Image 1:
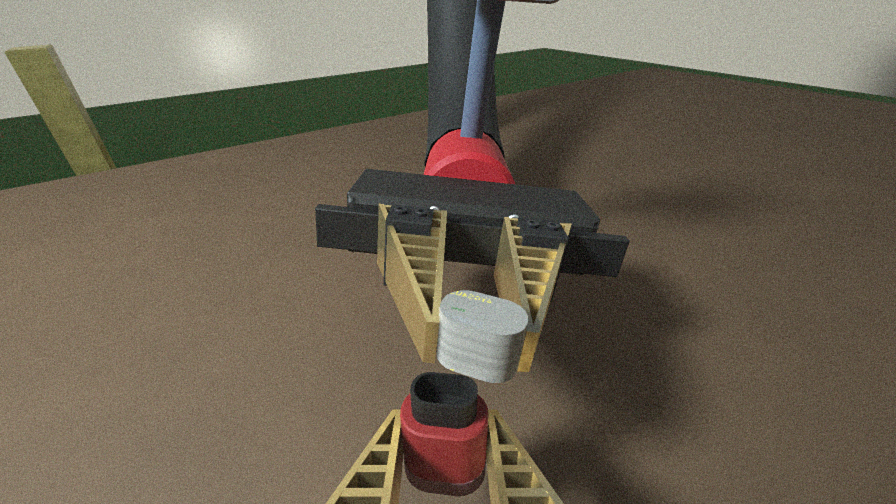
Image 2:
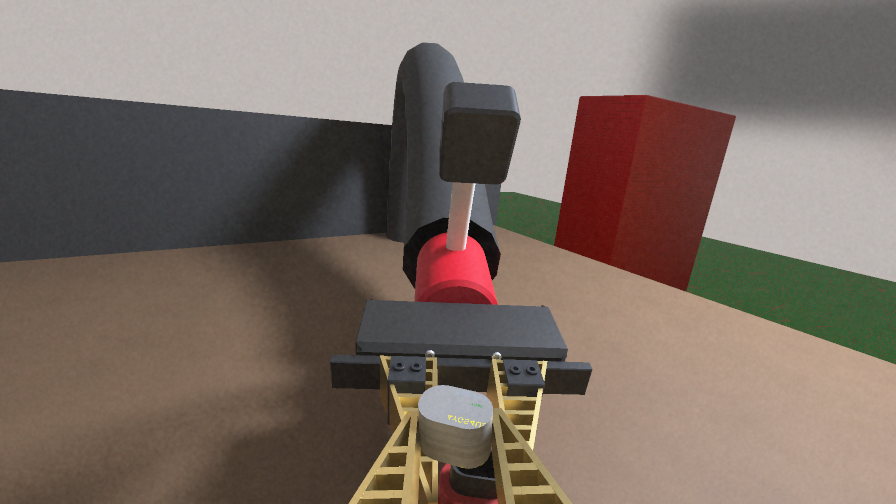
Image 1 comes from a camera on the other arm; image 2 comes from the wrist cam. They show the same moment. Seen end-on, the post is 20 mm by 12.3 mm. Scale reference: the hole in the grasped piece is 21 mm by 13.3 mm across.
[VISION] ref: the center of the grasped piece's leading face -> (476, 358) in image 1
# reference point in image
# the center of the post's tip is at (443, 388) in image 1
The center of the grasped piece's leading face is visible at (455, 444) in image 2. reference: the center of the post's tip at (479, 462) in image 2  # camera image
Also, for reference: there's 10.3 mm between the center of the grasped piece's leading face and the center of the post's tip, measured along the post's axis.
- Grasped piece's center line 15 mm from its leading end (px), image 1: (482, 316)
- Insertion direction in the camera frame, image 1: [0.01, 0.87, 0.49]
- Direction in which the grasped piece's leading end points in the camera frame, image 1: [-0.07, 0.88, 0.48]
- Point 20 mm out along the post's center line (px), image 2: (486, 418)
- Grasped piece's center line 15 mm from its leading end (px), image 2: (455, 409)
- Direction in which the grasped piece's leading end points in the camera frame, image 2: [0.01, 0.92, 0.40]
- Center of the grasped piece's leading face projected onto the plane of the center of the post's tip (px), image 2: (452, 466)
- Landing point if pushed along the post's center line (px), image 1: (475, 383)

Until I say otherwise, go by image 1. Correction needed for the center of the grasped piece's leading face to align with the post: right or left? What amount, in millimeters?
Left, 10 mm

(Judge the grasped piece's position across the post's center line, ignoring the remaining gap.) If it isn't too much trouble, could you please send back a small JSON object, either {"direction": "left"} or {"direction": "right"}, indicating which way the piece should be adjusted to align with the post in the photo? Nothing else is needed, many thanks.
{"direction": "left"}

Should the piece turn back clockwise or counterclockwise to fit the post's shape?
counterclockwise

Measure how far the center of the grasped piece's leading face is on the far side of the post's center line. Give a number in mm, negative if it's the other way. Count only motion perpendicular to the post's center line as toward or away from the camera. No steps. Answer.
+2

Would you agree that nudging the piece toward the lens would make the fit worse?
No

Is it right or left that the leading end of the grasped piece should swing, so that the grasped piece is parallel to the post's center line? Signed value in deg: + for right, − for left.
+5

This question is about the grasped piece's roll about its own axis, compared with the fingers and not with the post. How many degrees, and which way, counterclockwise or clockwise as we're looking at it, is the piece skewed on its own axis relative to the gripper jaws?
19 degrees clockwise

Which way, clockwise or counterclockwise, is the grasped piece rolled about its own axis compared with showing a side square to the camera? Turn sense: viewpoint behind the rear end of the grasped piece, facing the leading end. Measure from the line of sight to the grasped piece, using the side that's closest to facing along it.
Clockwise
